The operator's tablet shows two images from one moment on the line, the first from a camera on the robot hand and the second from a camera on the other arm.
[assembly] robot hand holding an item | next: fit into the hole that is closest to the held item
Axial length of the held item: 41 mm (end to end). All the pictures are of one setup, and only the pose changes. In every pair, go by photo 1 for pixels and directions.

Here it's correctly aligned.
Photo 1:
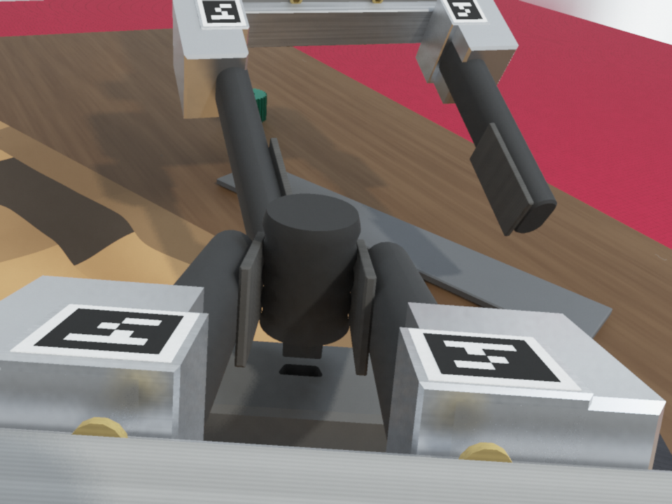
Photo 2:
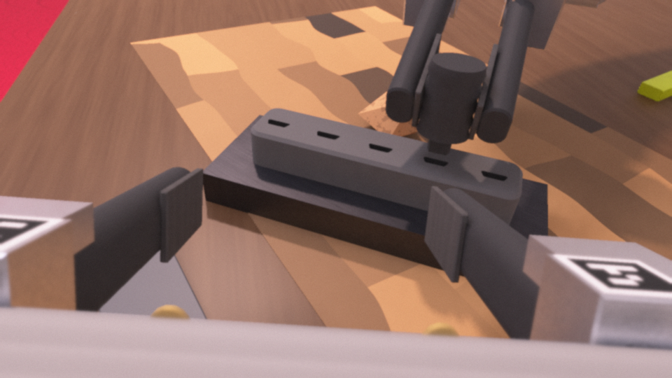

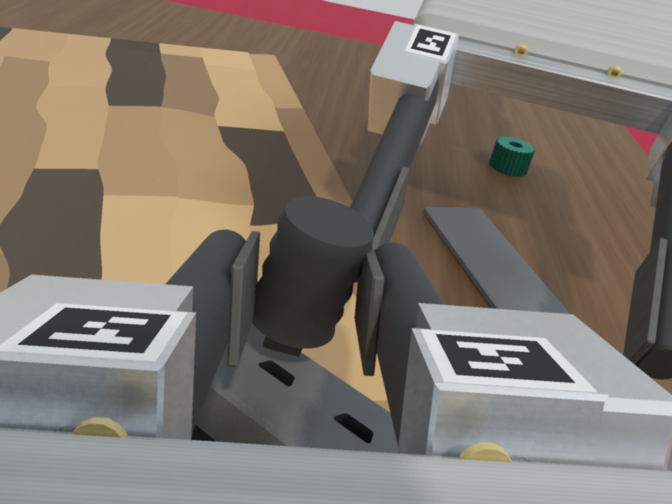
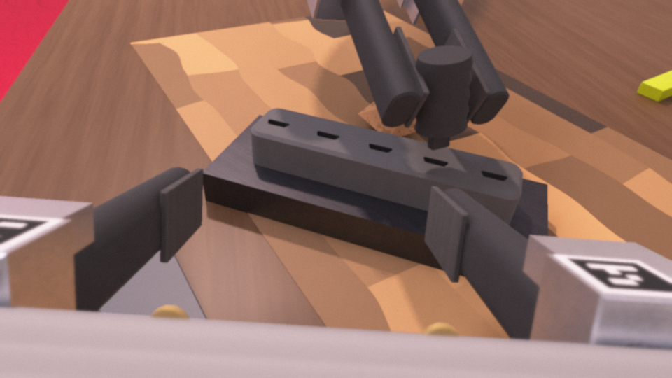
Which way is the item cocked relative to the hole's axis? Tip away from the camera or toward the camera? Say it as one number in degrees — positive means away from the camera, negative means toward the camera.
3
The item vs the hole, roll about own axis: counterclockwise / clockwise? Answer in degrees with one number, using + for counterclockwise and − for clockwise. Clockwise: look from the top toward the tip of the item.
35
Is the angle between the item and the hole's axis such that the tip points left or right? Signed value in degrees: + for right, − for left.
-8
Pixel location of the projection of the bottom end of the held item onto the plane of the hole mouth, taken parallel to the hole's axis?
(277,371)
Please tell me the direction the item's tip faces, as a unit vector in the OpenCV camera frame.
[-0.31, 0.77, 0.56]

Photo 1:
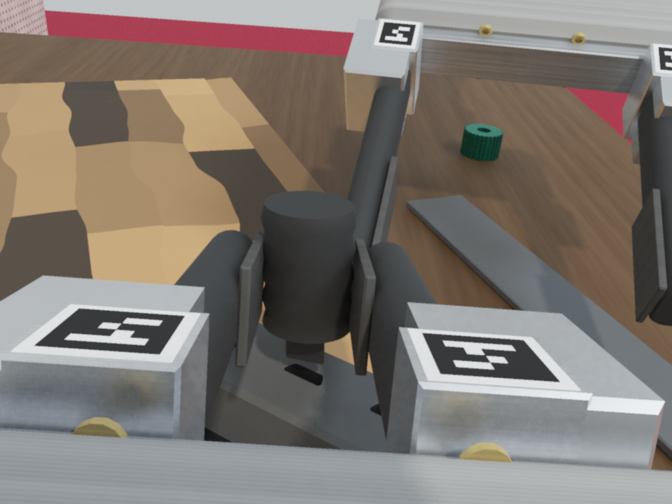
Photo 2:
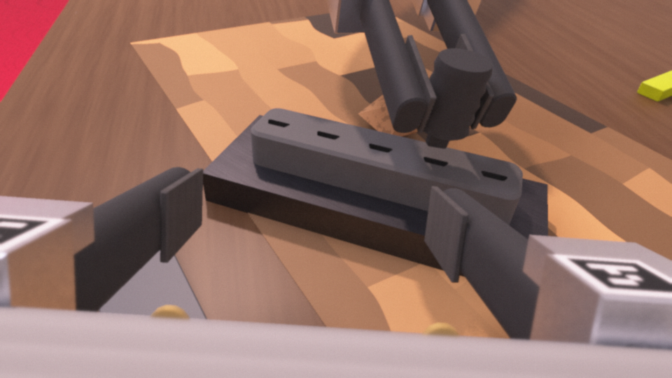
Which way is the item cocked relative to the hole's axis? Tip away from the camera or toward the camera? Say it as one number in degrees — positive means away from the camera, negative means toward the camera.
-5
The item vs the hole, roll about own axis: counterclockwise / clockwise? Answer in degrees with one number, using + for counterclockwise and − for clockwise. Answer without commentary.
14
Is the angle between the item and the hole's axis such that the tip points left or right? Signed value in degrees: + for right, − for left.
2
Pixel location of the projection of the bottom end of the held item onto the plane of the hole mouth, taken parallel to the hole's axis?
(305,379)
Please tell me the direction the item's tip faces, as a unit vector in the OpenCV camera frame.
[-0.03, 0.91, 0.42]
